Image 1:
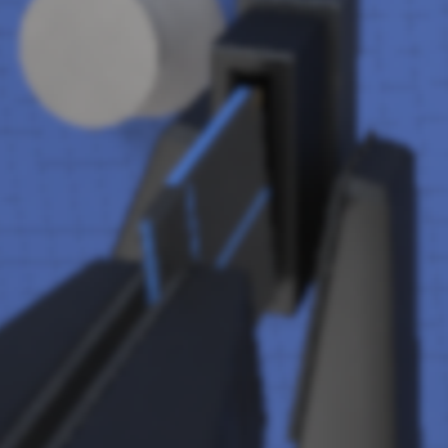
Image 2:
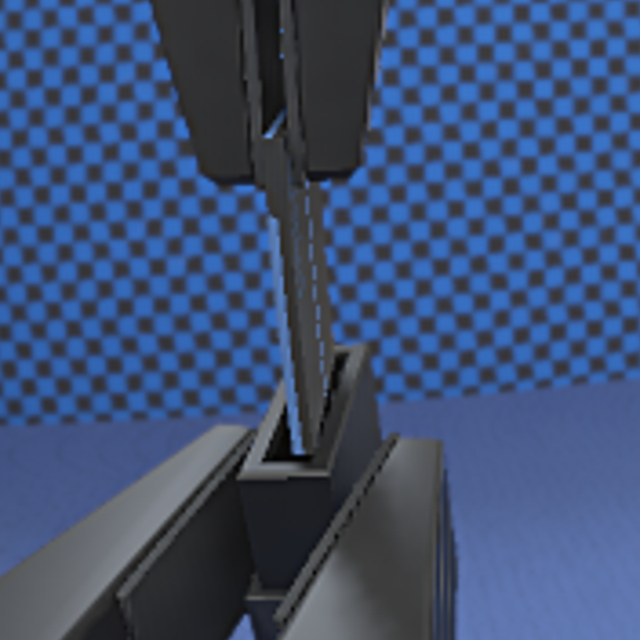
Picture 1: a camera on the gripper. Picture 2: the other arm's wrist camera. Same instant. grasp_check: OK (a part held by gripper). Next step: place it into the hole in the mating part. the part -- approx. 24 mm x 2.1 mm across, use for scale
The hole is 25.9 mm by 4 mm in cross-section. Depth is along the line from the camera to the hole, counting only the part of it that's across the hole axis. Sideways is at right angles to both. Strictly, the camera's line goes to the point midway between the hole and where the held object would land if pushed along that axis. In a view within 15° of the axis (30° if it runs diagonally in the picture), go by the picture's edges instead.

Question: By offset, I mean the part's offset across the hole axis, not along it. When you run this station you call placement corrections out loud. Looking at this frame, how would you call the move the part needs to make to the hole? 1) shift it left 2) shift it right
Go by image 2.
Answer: 1
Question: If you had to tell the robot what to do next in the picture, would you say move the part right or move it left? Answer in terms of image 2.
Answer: I'd say move it left.
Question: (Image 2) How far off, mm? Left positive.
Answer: -0.7 mm
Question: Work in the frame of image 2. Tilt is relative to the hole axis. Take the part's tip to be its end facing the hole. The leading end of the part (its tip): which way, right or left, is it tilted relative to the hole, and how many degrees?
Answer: Left, 1.6°
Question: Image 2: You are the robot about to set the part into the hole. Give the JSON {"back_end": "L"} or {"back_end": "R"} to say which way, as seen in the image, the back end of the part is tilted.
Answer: {"back_end": "R"}
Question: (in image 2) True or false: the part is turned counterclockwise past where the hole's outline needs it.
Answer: True
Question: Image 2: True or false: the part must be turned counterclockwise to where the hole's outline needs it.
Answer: False
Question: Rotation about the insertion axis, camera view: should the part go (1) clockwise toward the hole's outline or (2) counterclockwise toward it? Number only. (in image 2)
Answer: 1
